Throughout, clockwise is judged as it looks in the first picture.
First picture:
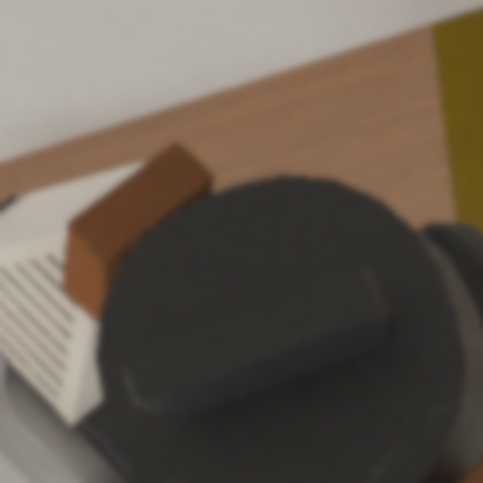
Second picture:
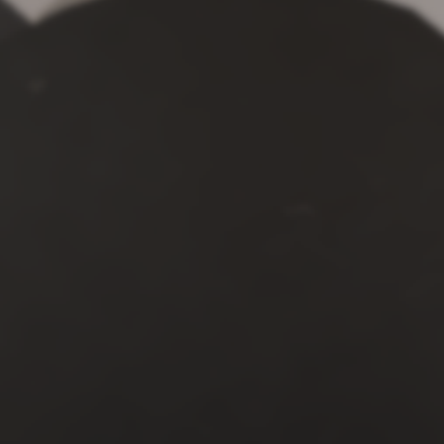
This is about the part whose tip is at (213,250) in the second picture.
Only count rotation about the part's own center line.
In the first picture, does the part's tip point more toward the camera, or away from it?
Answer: Toward

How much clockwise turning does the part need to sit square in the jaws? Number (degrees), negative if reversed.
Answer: -25

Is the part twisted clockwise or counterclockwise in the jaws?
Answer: Clockwise

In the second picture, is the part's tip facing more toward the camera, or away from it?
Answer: Away
